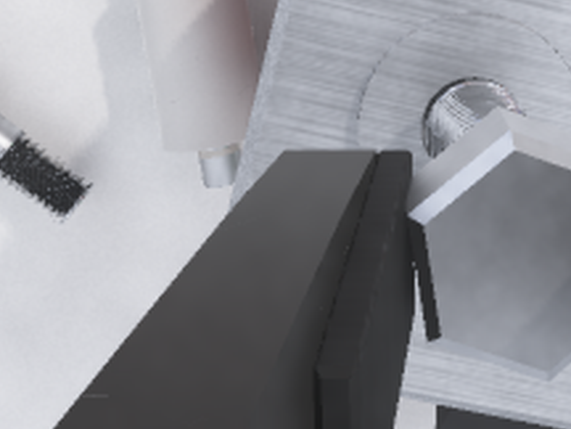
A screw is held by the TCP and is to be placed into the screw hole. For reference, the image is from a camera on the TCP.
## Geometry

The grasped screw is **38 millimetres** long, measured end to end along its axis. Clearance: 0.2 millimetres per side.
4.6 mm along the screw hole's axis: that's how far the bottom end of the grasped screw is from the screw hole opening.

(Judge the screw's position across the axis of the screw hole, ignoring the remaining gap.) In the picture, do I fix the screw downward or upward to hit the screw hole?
Fix it downward in the picture.
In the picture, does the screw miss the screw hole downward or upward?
It misses upward in the picture.
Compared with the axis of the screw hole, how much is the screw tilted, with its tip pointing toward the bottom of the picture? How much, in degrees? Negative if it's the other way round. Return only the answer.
+1
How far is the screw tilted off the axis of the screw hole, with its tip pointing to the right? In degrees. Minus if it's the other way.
-3
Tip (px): (476,129)
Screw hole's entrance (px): (472,128)
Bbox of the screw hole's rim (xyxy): [421, 77, 523, 178]
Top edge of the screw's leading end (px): (475,80)
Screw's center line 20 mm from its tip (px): (500,187)
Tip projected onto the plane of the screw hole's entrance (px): (473,117)
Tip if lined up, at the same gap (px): (474,140)
